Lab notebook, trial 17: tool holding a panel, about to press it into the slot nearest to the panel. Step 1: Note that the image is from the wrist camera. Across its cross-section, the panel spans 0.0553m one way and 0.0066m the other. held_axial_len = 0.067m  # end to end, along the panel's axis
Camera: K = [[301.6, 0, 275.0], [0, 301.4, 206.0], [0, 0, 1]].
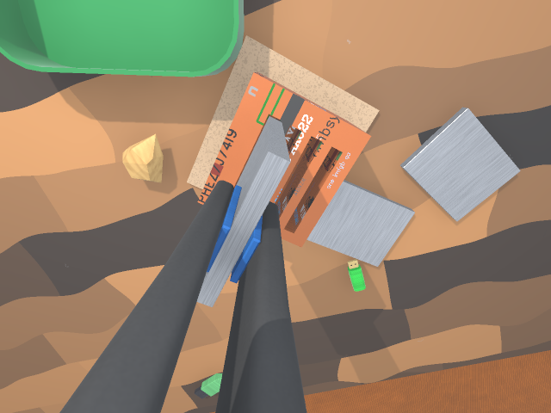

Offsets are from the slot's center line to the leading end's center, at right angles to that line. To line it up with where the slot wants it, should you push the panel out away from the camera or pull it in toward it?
Push out
